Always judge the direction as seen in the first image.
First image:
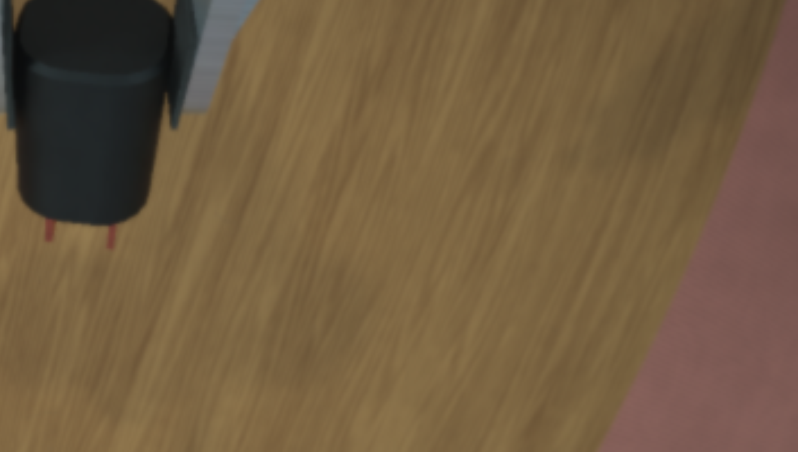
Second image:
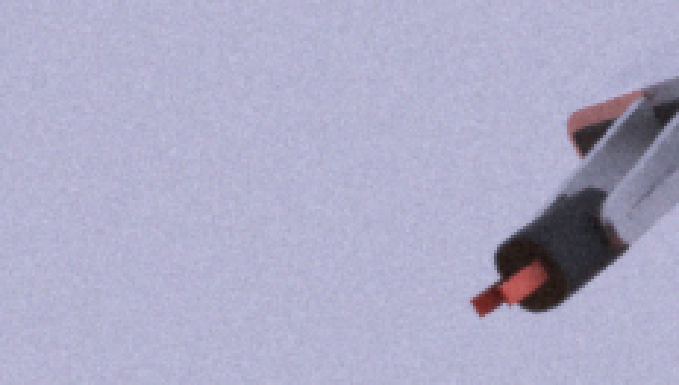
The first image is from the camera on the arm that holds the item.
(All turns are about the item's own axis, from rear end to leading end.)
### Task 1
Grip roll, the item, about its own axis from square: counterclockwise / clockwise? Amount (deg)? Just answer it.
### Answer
Clockwise, 9.3 deg
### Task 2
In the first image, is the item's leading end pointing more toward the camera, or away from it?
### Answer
Away
